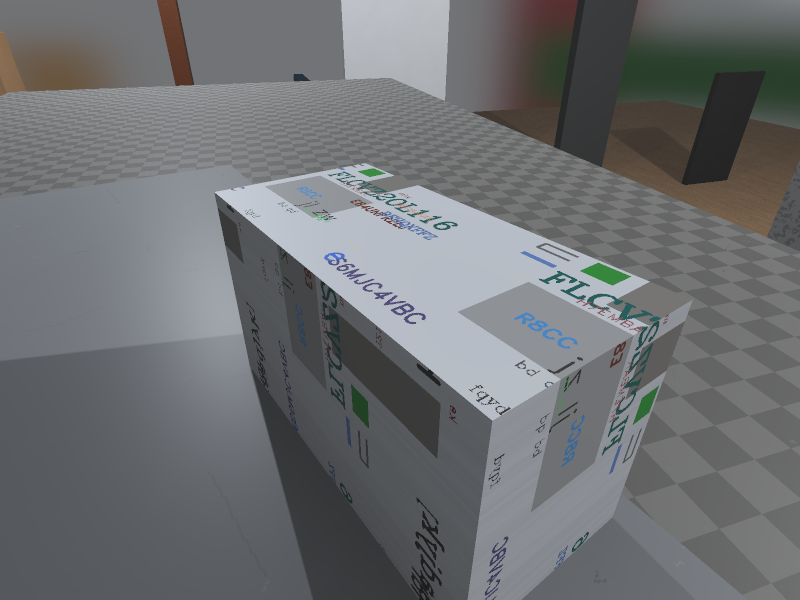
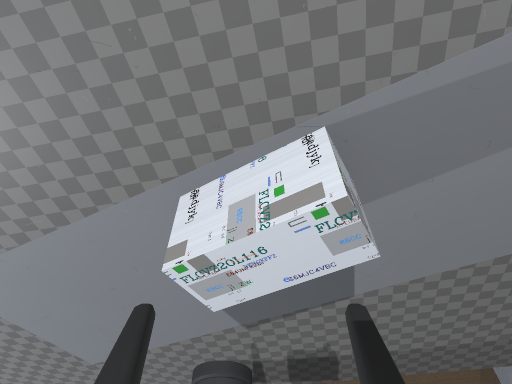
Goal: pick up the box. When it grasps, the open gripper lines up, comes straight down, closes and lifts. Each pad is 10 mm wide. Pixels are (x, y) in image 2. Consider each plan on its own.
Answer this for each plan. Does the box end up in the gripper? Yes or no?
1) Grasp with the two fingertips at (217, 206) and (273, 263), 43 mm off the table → Yes
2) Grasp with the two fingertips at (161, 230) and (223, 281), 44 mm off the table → Yes
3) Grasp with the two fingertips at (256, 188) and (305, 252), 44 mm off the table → Yes
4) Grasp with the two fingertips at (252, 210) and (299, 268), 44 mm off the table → No
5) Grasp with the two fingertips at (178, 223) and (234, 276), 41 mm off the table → Yes
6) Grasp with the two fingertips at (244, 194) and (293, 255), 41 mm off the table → Yes
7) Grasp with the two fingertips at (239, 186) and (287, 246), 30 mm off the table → Yes
